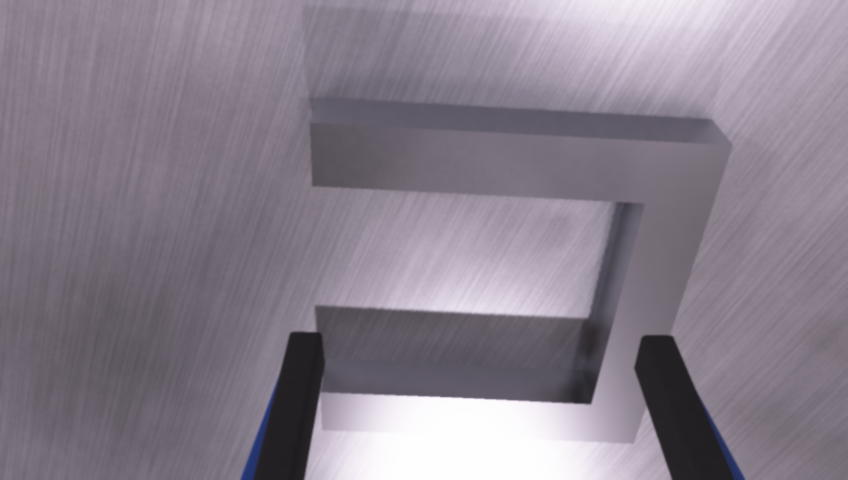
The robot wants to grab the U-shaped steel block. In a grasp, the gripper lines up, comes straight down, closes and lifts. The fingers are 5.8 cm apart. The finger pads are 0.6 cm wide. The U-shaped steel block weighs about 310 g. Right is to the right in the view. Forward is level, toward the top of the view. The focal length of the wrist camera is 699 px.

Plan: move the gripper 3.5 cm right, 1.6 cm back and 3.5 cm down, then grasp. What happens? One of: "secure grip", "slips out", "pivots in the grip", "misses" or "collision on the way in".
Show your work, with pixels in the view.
Open fingertips: (495, 297) and (739, 299)
Their height above the table: 0.7 cm
Way in: clear.
The fingers overlap it by 0.5 cm from their tips.
Width at the pads: 1.4 cm
Once gripped, the pads press on it head-on.
Weight: about 310 g
Center of mass: (533, 293), 2.6 cm horizontally from the middle of where it's gripped
The pads can hold that.
Answer: secure grip
